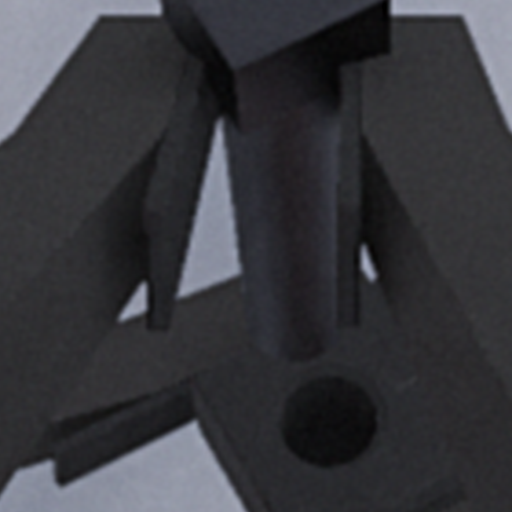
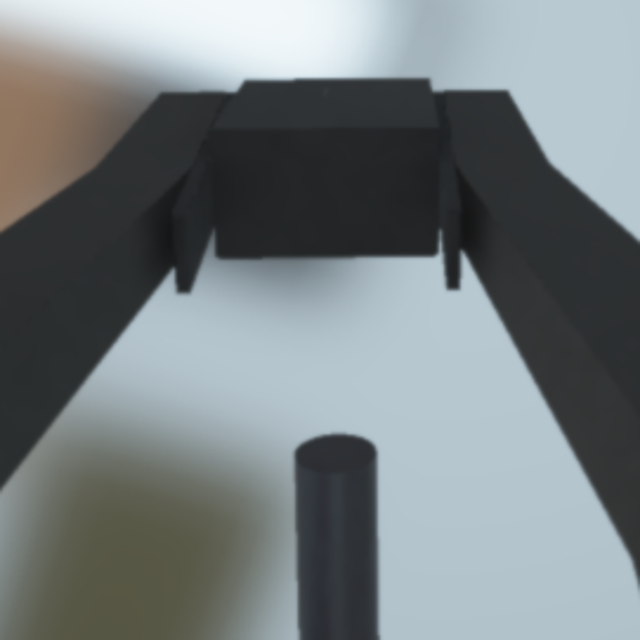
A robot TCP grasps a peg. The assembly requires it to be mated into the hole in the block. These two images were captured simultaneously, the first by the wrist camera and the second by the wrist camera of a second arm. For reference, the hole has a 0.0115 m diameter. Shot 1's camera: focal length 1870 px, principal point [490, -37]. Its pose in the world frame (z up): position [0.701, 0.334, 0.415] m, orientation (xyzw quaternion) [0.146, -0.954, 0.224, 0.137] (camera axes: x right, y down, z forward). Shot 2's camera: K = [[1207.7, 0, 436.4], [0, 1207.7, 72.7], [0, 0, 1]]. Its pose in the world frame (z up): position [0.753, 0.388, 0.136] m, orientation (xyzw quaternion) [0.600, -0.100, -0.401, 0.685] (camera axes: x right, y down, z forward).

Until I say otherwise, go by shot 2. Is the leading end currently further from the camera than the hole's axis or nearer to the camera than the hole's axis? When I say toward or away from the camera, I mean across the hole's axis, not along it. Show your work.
Shot 2: leading end at [335, 452], hole at [332, 230]
Shot 1: leading end at [297, 314], hole at [328, 416]
Let g be the gap along the axis, d the offset away from shot 2's camera, and s the offset to the right in shot 2
s ≈ 0.0 mm
In shot 2 it looks 28.5 mm out along the axis: 0.96 g - 0.3 d = 28.5
In shot 1 it looks -2.8 mm across the axis (right is positive): 0.91 d - 0.41 s = -2.8
Solving: g = 28.7 mm, d = -3.1 mm
Answer: Nearer
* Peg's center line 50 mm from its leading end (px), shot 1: [275, 36]
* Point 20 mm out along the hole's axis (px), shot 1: [325, 339]
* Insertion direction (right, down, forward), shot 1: [-0.05, 0.61, 0.79]
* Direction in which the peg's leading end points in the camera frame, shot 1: [-0.05, 0.61, 0.79]
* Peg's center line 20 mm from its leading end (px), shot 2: [338, 593]
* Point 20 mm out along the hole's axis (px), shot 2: [334, 378]
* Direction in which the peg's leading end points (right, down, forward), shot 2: [0.00, -0.99, -0.17]
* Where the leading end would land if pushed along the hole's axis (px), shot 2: [332, 238]
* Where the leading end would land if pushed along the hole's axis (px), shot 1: [305, 428]
